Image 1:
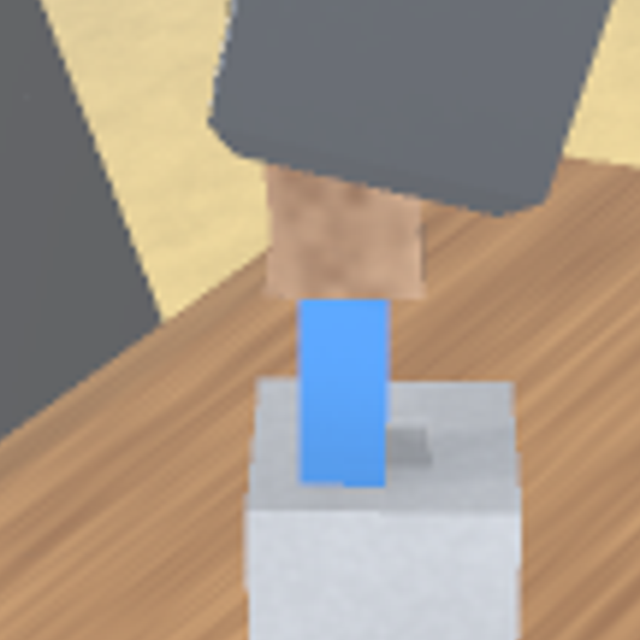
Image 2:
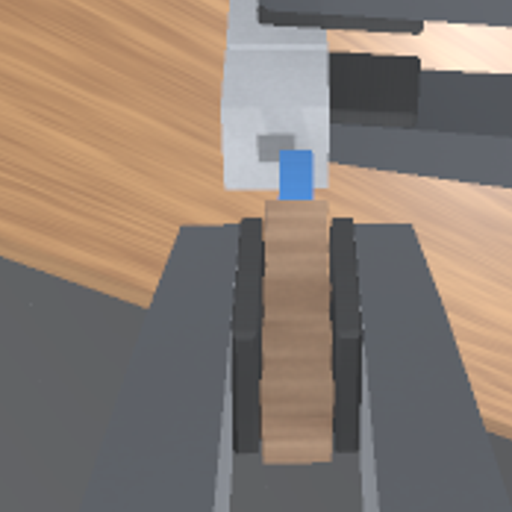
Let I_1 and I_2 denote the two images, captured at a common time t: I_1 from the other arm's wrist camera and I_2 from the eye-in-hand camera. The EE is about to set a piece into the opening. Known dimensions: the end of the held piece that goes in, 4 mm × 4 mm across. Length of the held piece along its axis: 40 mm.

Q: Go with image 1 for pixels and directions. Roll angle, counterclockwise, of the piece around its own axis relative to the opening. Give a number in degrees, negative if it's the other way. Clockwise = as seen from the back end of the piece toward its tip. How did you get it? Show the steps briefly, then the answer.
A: Across its tip, its midline runs from [301, 464] to [385, 465]
Matched to the opening, that would run from [301, 464] to [385, 465]
So it's rolled about 0°
Answer: 0
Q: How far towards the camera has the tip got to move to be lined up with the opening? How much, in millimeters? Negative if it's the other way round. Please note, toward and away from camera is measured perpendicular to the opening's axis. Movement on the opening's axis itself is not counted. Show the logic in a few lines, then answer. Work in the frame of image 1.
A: Image 1: tip at [343, 465], opening at [384, 443]
Image 2: tip at [295, 162], opening at [275, 149]
Let g be the gap along the axis, d the offset away from image 1's camera, and s the offset to the right in image 1
s ≈ -2.0 mm
In image 1 it looks -1.1 mm out along the axis: 0.86 g + 0.5 d = -1.1
In image 2 it looks 2.5 mm across the axis (right is positive): -1.0 d - 0.04 s = 2.5
Solving: g = 0.1 mm, d = -2.4 mm
Answer: -2.4
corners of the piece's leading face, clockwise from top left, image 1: [303, 443], [386, 444], [385, 487], [300, 486]
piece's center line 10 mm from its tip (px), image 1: [345, 278]
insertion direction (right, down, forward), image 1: [-0.03, 0.88, 0.48]
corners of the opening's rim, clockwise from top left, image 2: [257, 135], [293, 135], [293, 162], [258, 162]
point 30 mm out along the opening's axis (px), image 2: [271, 342]
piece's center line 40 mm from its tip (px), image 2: [297, 437]
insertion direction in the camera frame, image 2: [-0.04, -0.57, 0.82]
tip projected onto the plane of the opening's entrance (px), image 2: [295, 161]
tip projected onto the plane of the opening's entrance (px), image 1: [343, 468]
